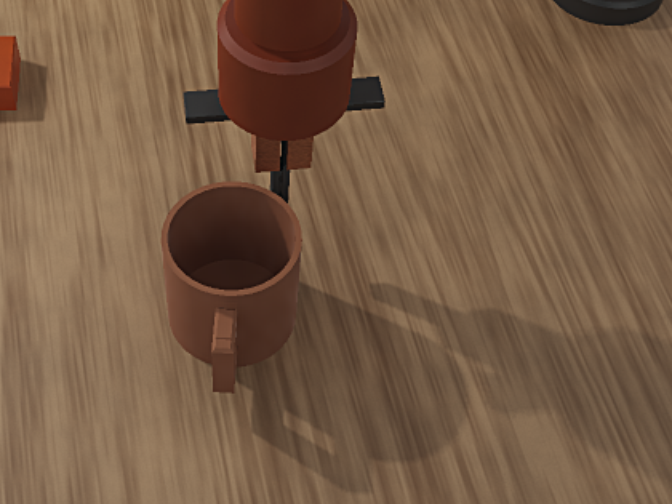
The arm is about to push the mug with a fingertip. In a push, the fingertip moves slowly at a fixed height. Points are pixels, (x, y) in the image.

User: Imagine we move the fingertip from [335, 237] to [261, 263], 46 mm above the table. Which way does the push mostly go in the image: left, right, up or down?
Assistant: left

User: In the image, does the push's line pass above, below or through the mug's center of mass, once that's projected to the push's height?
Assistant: Through it

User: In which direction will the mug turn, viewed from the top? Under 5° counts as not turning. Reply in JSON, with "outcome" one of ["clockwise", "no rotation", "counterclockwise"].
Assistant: {"outcome": "no rotation"}
